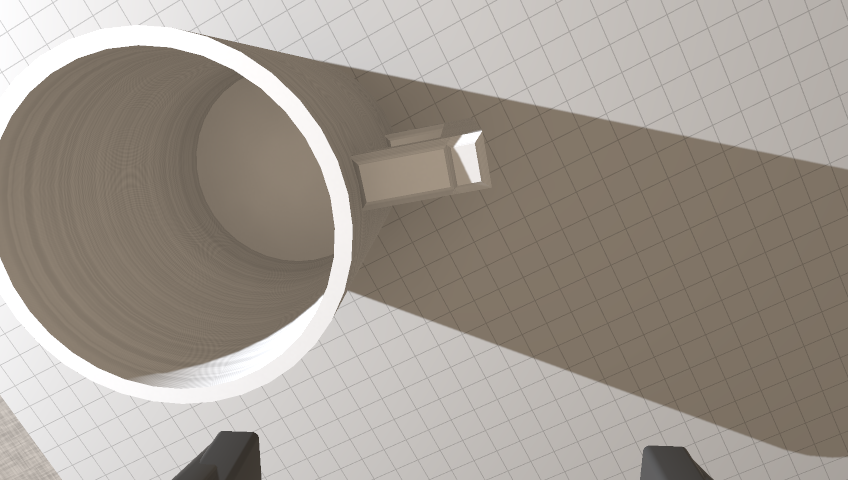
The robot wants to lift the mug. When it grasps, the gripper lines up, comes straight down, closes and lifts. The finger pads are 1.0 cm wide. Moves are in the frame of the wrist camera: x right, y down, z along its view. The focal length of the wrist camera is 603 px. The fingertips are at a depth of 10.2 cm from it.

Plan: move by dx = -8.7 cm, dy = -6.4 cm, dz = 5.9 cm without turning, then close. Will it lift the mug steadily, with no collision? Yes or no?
Yes

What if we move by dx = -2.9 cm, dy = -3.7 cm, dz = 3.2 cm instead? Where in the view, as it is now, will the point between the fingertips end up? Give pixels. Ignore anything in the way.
(313, 250)

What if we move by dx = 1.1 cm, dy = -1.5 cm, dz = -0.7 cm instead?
(521, 396)

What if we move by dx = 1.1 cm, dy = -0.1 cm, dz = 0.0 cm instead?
(511, 465)

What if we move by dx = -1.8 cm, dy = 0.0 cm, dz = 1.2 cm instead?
(347, 447)
